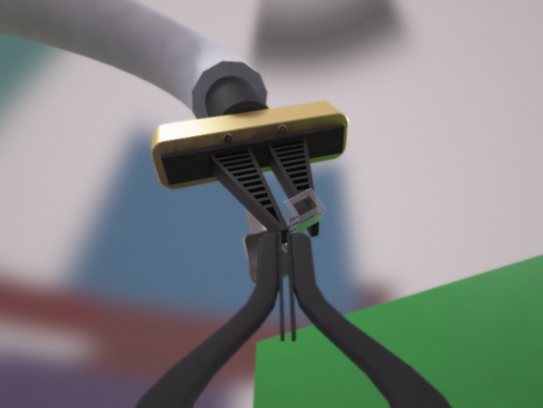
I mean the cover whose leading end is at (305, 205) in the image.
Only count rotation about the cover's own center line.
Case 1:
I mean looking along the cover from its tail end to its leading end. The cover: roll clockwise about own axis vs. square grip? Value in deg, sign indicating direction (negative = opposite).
16

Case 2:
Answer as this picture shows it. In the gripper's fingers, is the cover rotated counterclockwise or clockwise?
counterclockwise
